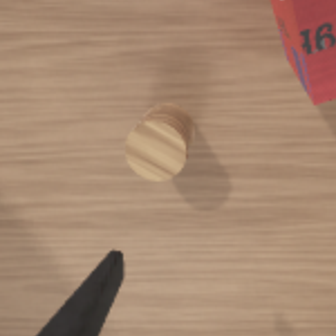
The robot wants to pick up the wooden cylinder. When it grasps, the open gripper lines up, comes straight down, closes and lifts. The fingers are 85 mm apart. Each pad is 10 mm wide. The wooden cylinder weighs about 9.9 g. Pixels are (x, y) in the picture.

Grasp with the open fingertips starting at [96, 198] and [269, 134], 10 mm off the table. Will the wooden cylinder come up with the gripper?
No.
